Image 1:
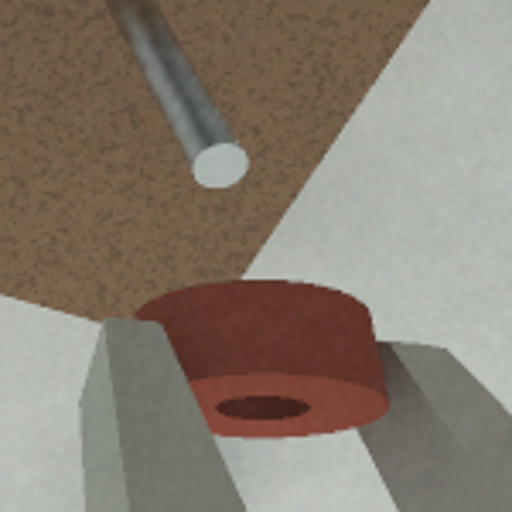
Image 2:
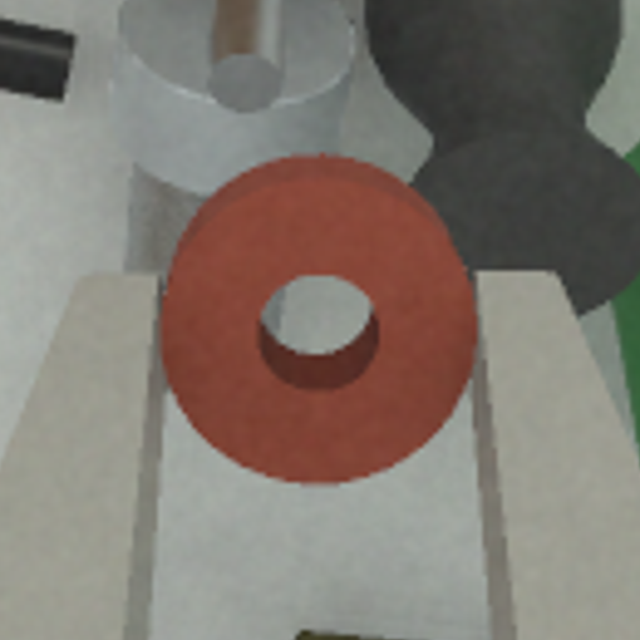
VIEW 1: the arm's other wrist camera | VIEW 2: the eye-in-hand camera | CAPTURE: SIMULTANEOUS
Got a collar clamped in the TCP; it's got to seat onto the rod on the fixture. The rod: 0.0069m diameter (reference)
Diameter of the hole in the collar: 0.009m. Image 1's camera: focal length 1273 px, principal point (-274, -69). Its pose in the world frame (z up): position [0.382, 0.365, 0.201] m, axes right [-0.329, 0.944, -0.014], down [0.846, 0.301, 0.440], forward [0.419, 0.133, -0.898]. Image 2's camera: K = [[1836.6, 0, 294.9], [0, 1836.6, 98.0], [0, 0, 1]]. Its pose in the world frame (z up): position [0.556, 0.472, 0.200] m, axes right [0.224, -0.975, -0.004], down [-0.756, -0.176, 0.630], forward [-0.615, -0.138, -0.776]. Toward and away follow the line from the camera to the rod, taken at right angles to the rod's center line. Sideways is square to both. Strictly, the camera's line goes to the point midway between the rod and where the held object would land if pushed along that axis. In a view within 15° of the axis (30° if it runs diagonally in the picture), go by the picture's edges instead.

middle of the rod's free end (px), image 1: (220, 166)
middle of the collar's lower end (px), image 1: (248, 317)
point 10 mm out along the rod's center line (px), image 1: (248, 217)
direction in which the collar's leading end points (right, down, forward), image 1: [0.08, -0.82, 0.57]
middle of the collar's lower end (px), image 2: (315, 299)
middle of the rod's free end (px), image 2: (244, 83)
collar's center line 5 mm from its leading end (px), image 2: (317, 317)
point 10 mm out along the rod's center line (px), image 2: (241, 156)
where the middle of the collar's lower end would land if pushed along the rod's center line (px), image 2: (314, 82)
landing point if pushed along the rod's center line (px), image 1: (171, 162)
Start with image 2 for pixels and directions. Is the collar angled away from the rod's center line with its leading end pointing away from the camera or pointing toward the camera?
away
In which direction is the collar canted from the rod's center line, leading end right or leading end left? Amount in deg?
left, 0.5°
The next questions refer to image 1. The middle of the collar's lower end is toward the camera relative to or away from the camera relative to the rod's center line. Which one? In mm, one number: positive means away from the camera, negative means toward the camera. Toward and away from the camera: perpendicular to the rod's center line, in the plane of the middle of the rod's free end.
-3.6
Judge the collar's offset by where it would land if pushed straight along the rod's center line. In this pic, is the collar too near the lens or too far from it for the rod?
Too near
